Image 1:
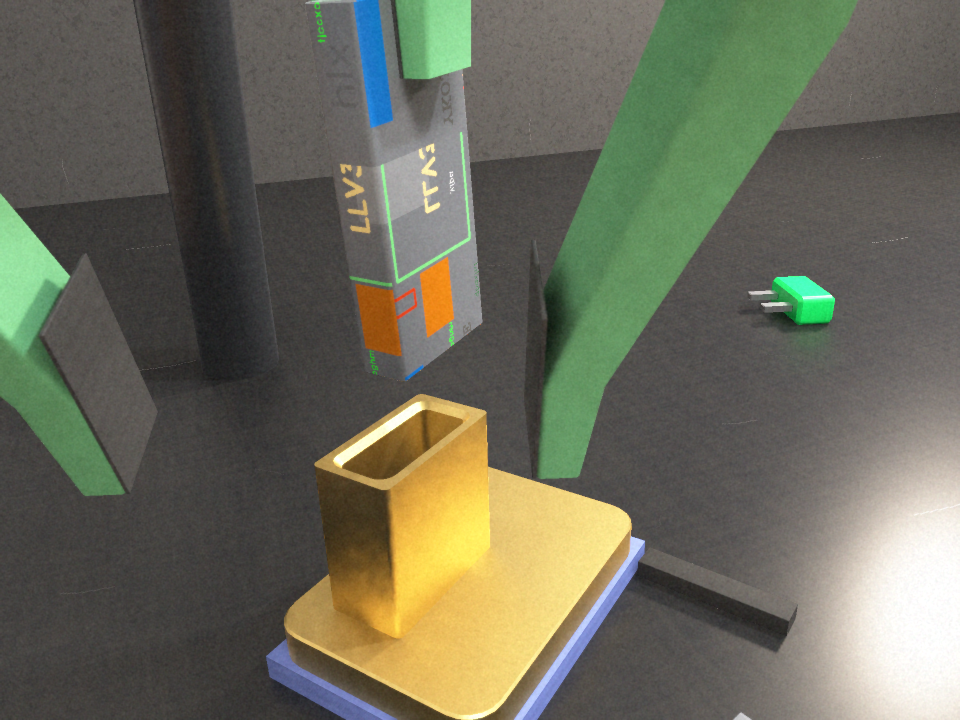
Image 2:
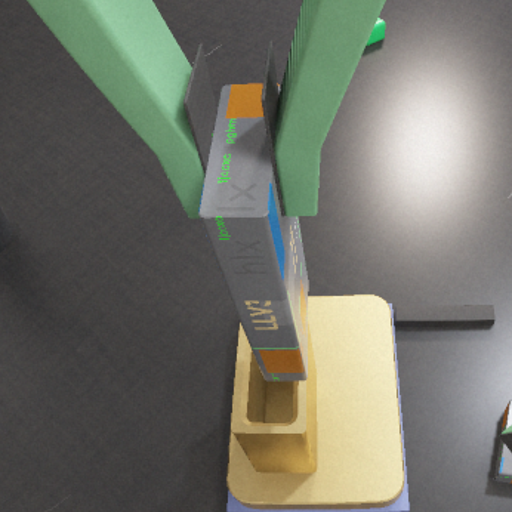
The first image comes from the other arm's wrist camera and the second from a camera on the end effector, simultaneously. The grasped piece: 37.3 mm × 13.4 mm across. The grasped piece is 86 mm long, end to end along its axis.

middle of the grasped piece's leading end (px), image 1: (426, 345)
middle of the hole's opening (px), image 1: (405, 436)
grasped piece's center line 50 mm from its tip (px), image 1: (404, 159)
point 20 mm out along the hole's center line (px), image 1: (400, 374)
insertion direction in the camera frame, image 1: [0.03, 0.91, 0.41]
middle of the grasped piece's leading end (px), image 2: (286, 327)
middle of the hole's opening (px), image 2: (270, 370)
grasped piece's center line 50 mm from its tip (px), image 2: (265, 241)
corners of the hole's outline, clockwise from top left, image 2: (252, 324), (294, 323), (292, 421), (245, 420)
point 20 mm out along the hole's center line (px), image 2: (262, 344)
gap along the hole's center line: 30.3 mm
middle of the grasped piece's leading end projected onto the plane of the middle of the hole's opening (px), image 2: (296, 368)
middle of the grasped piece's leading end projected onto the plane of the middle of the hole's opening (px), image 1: (432, 443)
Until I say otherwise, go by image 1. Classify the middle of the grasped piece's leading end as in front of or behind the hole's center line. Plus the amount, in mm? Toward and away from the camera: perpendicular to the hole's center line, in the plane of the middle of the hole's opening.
in front, 5.3 mm
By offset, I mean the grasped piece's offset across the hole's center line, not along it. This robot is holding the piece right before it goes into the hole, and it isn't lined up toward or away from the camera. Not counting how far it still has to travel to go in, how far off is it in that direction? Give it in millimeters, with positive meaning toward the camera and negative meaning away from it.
+5.3 mm
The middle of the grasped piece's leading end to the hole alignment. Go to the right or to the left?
left
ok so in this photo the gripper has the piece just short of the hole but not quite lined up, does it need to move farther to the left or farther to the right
farther to the left
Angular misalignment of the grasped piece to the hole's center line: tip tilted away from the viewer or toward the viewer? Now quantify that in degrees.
away, 4 deg
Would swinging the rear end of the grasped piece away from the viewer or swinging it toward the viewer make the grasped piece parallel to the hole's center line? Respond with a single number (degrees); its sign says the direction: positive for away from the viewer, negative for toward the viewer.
4
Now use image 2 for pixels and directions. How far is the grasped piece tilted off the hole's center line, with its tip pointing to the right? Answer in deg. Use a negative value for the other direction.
1
